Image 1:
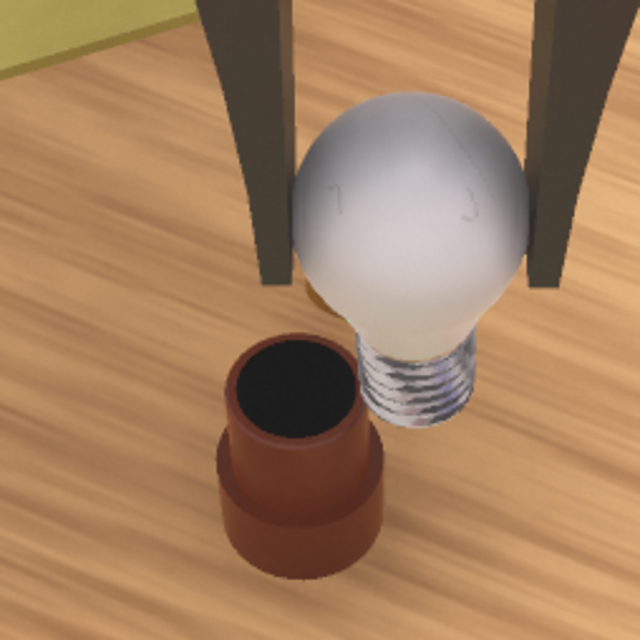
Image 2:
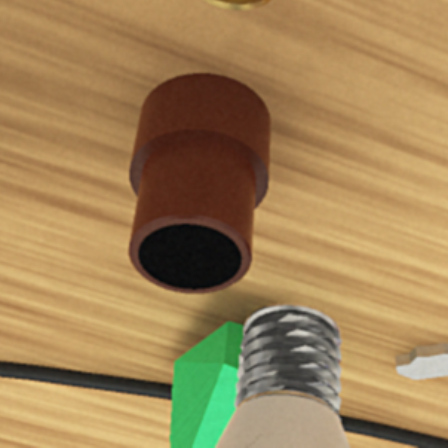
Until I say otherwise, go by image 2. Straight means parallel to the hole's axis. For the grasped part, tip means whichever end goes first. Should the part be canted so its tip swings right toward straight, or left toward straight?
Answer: Left
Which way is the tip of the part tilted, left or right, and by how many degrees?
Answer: Right, 3 degrees
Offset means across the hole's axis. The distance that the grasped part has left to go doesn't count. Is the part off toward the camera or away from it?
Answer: away
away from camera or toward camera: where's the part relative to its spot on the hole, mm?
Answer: away from camera, 4 mm
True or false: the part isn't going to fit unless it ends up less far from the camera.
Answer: True
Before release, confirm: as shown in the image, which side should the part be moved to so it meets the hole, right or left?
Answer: Left
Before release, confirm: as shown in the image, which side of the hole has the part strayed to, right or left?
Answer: Right
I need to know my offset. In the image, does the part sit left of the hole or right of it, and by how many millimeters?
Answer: Right of it, 15 mm
